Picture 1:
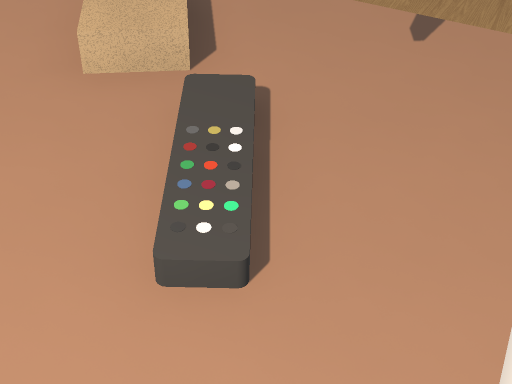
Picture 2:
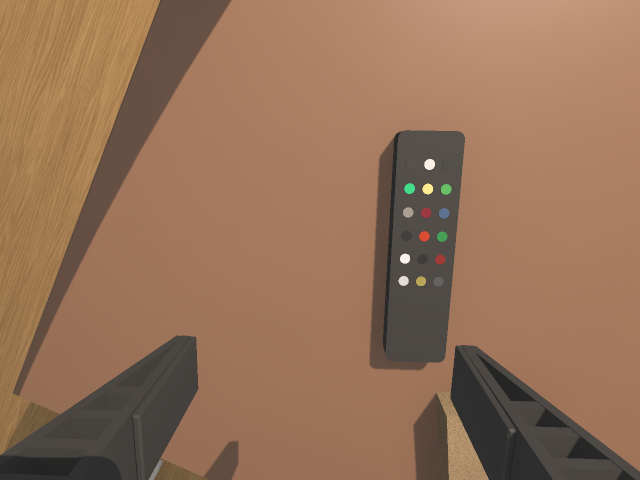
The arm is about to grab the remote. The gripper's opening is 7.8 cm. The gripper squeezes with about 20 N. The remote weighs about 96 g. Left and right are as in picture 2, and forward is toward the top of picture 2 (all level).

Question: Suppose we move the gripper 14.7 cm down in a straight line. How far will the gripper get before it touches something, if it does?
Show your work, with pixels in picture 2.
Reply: Path of the gripper's tip: (324, 367) to (327, 251)
Height above the table: 18.1 cm to 3.4 cm
Nothing is in the way.
Answer: All the way
